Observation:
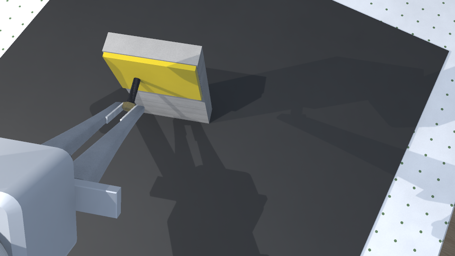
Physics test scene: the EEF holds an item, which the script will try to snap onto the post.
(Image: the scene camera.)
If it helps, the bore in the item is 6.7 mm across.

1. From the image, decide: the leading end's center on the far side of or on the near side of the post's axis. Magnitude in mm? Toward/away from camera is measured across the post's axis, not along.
Unclear from this view: probably between 5.0 mm to the near side and 6.0 mm to the far side. I'd look again from closer, or from another side.

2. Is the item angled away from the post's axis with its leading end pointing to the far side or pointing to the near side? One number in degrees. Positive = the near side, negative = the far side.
0

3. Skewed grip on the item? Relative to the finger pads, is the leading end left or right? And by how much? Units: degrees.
Hard to tell from this view: probably between 34° left and 5° right. I'd look again from closer, or from another side.

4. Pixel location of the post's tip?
(130, 102)

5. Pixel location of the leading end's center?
(130, 104)

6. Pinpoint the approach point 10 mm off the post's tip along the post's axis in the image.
(127, 113)

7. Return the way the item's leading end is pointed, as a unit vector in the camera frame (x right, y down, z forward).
[0.18, -0.93, 0.32]

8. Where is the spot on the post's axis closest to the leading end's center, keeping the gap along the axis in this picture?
(130, 104)

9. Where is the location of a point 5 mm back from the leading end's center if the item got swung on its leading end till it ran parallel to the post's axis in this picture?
(128, 109)
